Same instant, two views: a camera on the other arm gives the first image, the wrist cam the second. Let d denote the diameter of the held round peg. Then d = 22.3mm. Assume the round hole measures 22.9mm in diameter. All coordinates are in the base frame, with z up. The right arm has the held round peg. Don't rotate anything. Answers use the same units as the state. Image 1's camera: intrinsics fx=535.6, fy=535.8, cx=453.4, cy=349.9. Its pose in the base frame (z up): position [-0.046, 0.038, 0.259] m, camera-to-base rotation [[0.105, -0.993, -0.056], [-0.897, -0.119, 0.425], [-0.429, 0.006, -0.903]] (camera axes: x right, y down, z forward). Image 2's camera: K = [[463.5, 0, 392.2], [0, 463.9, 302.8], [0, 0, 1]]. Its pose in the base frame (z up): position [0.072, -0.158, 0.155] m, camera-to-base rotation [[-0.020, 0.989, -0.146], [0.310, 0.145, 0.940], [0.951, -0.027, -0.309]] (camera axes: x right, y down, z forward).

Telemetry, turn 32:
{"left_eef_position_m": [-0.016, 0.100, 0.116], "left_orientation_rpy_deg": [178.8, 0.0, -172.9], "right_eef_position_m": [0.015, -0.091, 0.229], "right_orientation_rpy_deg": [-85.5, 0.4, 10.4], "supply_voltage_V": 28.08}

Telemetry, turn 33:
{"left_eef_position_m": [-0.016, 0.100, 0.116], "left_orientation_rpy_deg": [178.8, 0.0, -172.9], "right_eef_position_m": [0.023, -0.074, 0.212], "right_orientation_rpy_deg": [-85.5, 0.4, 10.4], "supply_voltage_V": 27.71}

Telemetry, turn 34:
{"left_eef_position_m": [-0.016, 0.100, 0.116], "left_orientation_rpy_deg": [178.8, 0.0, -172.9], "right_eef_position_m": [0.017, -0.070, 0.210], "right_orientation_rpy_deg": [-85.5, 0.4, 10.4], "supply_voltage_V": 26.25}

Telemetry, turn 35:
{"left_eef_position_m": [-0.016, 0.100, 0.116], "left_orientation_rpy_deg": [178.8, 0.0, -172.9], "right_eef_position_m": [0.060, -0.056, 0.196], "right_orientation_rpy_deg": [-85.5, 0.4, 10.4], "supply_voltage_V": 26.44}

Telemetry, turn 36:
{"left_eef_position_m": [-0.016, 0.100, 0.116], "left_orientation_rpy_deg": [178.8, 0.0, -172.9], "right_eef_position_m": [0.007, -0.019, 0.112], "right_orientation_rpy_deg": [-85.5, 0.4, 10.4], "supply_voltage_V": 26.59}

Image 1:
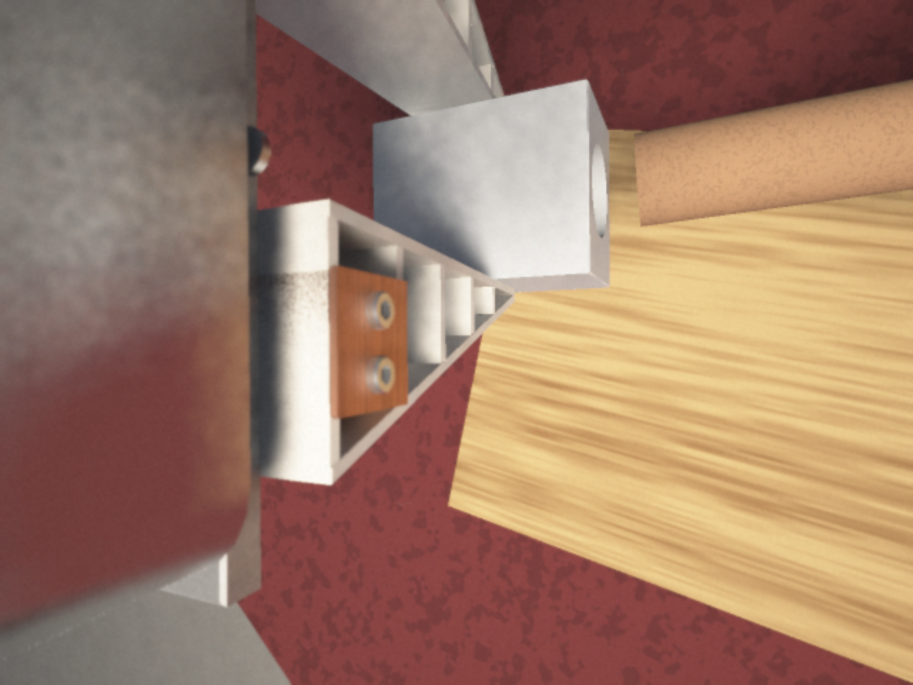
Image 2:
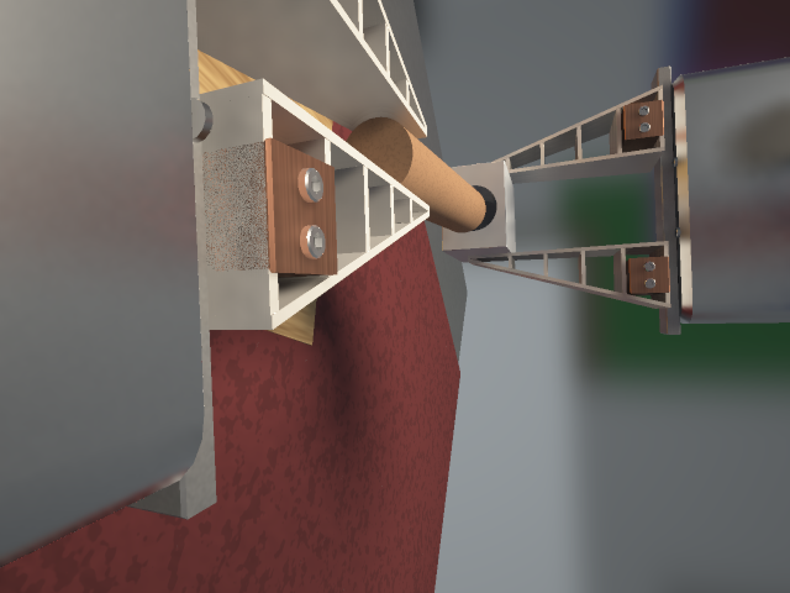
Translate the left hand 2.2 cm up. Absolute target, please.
[-0.016, 0.100, 0.138]

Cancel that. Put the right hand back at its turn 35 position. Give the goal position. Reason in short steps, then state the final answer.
Now at [0.007, -0.019, 0.112]
Move by [0.053, -0.037, 0.084]
x: 0.007 + 0.053 = 0.060
y: -0.019 - 0.037 = -0.056
z: 0.112 + 0.084 = 0.196
Answer: [0.060, -0.056, 0.196]
